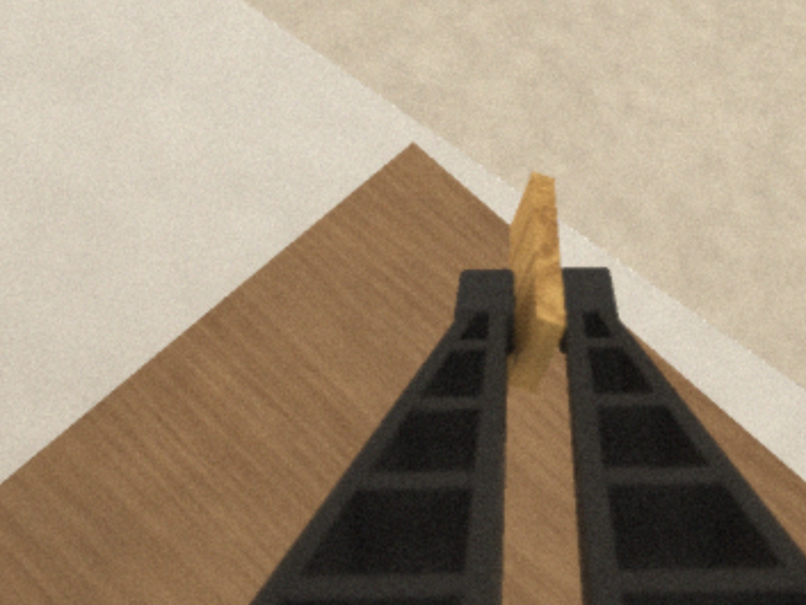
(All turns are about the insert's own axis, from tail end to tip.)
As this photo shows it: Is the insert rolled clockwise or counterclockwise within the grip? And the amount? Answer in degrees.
Clockwise, 21°
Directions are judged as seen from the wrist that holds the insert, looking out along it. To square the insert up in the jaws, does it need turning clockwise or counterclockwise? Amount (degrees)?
Counterclockwise, 21°
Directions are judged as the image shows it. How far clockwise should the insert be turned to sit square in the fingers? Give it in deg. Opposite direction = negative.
-21
